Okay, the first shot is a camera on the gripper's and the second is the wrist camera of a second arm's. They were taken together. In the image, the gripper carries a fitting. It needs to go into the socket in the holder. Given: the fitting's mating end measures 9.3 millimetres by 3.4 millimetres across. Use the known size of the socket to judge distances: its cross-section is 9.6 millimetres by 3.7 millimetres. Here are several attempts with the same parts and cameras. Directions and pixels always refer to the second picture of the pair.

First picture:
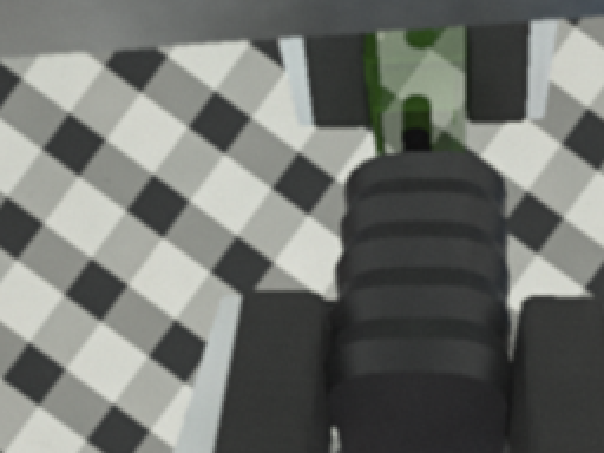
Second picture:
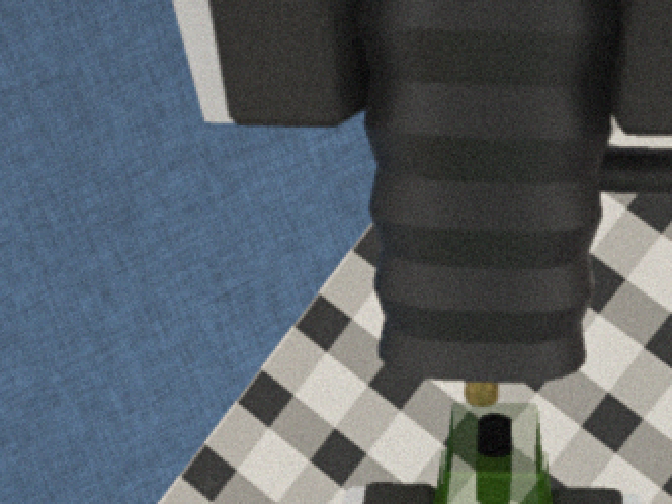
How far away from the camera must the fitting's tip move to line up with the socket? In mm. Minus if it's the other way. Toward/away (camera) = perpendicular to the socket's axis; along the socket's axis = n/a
0

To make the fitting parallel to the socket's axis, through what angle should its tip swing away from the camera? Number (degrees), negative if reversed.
-1

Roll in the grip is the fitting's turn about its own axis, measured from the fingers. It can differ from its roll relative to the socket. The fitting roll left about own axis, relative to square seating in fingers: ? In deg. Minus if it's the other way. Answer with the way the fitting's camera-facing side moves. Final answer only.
-3

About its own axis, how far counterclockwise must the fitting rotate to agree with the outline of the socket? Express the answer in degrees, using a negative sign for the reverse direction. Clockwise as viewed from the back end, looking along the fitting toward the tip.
0

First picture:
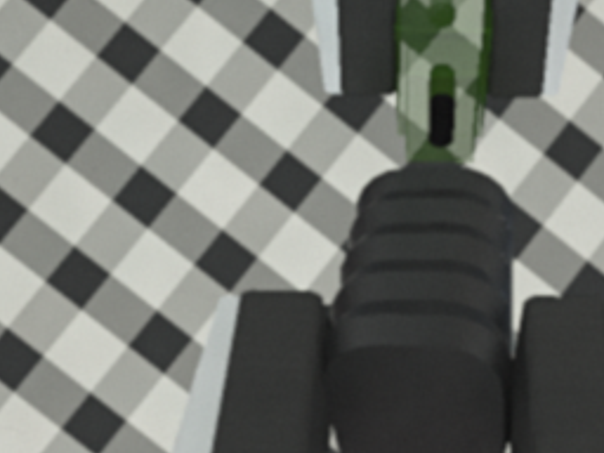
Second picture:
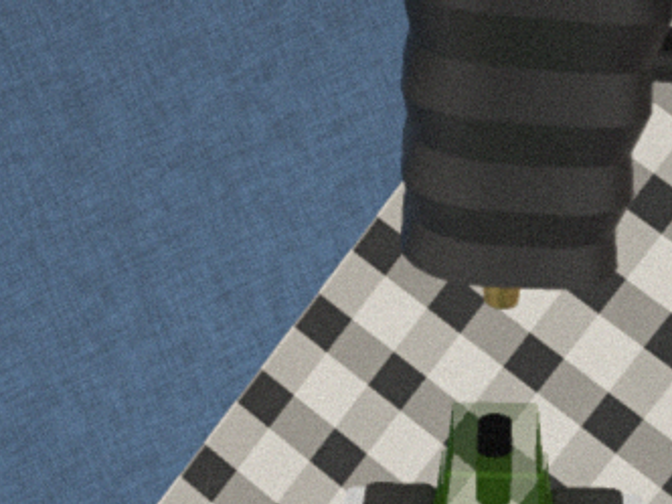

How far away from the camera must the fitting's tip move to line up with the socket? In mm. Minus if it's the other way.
-4

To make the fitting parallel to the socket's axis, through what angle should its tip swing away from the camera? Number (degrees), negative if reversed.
-10

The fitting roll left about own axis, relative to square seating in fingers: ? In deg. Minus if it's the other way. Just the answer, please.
-5

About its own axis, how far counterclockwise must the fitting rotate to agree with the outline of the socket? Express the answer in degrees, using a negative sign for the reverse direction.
-6

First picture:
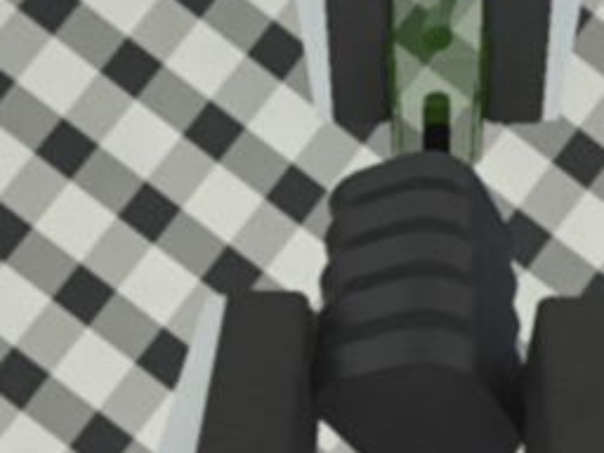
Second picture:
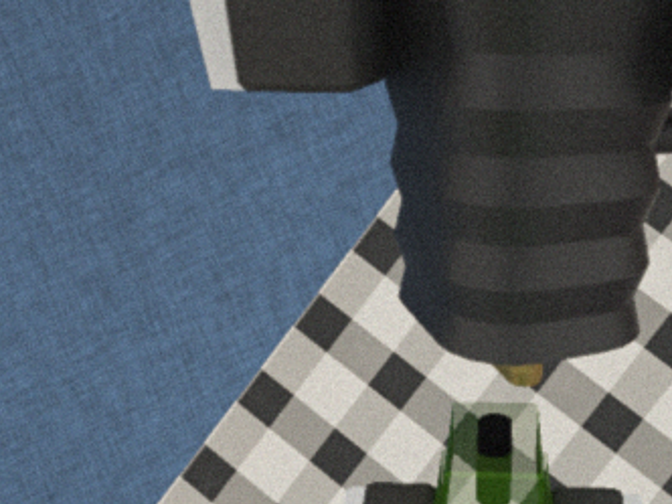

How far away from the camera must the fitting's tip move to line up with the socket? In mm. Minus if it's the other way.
-1

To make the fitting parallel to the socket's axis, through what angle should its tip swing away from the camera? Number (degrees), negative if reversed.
-2

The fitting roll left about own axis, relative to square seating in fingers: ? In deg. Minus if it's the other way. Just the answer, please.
-26

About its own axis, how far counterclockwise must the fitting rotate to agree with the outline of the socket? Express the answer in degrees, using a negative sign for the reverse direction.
-24

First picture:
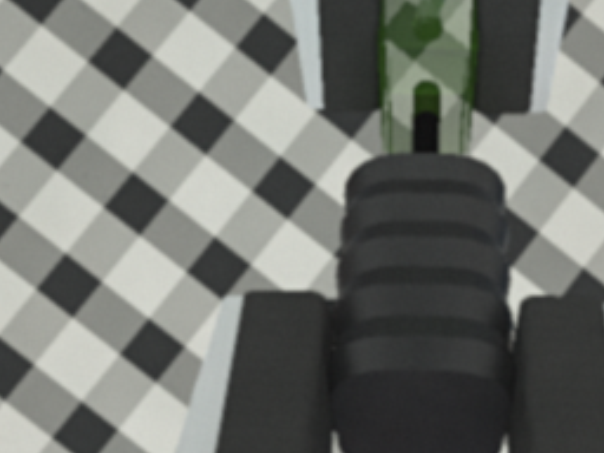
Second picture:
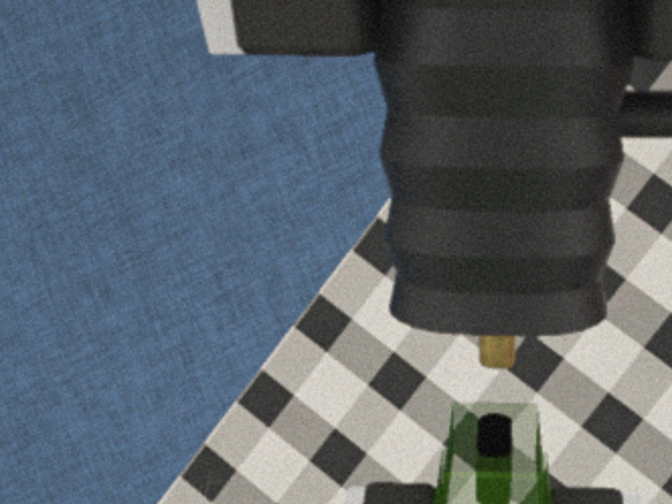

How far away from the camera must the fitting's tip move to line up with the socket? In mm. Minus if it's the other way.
0

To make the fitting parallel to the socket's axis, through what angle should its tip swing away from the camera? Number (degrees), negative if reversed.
0

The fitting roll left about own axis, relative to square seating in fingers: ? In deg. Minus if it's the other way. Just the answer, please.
0

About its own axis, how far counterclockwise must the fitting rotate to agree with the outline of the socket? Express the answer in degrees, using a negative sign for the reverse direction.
0

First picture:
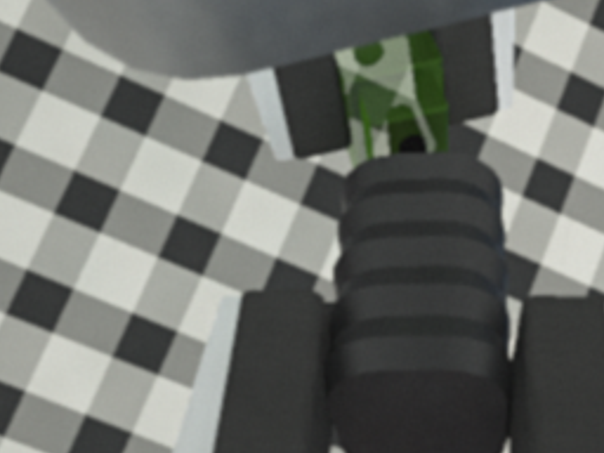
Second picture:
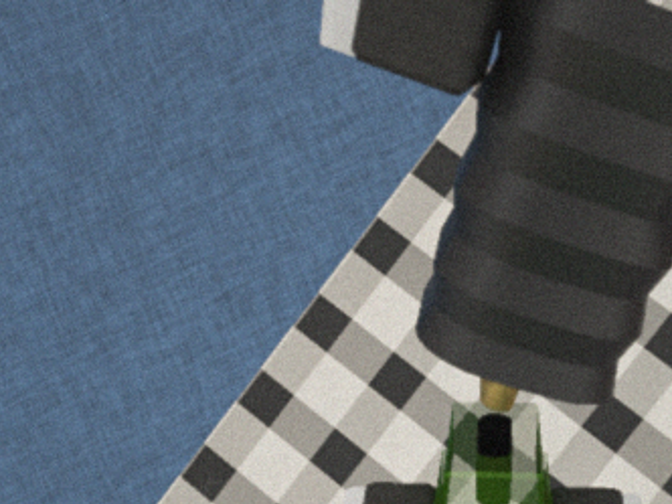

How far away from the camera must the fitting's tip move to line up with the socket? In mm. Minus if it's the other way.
0

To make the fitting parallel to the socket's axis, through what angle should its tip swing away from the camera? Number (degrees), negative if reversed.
0

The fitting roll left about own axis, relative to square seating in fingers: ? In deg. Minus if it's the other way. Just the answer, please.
-4

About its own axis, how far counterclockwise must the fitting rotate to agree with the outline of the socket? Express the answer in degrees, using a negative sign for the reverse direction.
-1
